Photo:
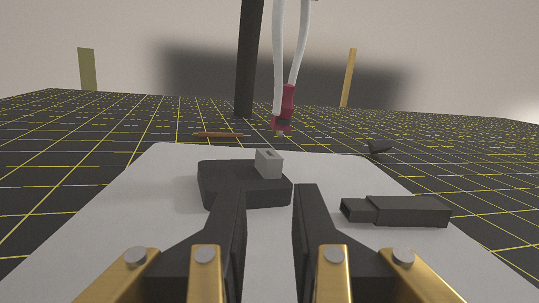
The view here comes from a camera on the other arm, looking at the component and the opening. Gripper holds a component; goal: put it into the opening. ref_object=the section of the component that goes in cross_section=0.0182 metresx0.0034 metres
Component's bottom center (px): (278,136)
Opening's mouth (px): (269,153)
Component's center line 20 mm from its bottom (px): (281,115)
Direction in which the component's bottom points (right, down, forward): [-0.12, 0.94, 0.33]
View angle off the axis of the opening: 72°
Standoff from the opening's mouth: 17.0 mm
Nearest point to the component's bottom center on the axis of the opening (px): (271,135)
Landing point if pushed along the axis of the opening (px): (276,153)

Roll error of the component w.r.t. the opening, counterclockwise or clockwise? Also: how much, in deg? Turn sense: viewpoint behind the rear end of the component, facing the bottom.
12° clockwise

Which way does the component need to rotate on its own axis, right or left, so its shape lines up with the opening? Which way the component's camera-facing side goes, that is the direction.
Right

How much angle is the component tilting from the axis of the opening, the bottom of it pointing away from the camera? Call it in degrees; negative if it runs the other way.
2

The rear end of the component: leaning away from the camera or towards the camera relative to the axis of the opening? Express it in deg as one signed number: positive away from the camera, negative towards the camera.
-2

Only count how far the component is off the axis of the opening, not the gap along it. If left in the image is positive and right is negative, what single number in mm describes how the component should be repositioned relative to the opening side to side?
+7.2 mm

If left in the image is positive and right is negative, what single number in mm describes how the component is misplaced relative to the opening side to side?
-7.2 mm

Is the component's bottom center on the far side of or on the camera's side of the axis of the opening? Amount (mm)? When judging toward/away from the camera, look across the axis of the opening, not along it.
Hard to tell from this view: somewhere between 8.0 mm to the camera's side and 5.0 mm to the far side. I'd look again from closer, or from another side.
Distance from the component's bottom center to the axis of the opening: 7.7 mm
